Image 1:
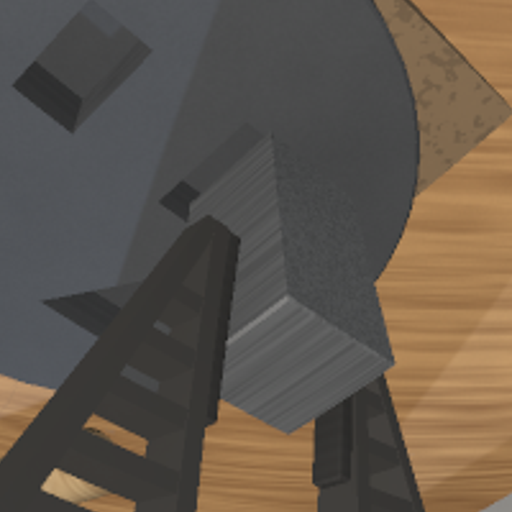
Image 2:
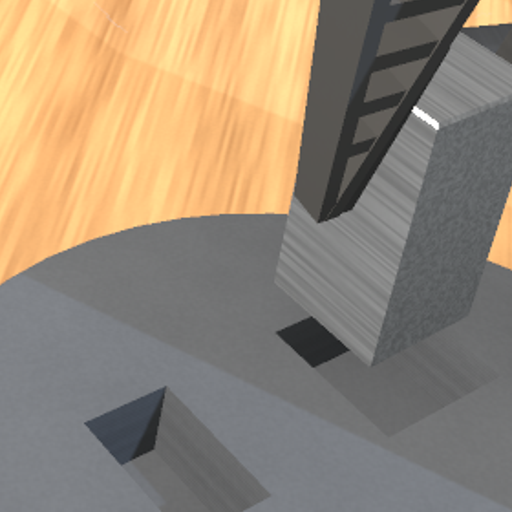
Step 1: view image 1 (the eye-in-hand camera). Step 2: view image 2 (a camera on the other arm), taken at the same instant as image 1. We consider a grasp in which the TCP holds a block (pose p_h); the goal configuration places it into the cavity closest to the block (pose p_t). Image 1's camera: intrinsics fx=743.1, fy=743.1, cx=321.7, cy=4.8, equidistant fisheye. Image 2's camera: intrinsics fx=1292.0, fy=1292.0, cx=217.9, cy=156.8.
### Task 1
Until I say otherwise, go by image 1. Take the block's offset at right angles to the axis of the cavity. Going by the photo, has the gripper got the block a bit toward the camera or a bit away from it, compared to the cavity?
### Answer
A bit toward the camera, 4 mm.

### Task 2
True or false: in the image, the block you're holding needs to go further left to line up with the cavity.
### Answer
True

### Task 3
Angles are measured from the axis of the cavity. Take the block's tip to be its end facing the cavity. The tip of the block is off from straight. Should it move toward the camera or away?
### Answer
toward
